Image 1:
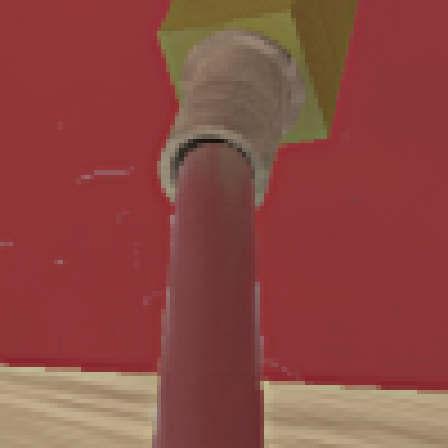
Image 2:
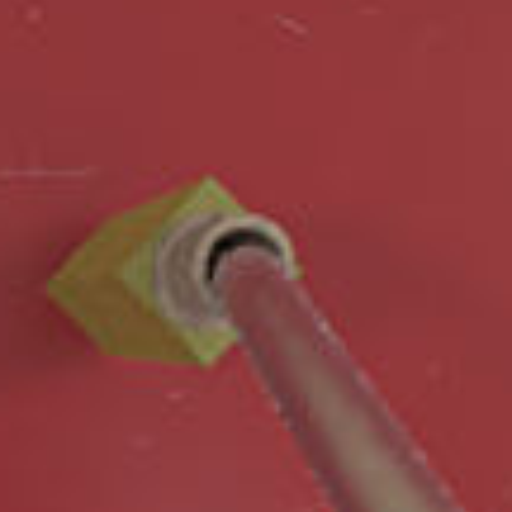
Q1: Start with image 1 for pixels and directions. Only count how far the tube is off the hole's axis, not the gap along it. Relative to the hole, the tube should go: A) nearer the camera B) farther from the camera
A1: B
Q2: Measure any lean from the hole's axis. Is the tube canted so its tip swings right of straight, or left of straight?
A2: Left
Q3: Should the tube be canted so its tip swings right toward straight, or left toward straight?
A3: Right
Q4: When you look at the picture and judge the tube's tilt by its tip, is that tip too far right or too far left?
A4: The tip is too far left.
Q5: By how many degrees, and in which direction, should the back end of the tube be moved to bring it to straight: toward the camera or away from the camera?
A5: 16°, away from the camera
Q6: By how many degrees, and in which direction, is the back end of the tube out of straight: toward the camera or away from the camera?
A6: 16°, toward the camera
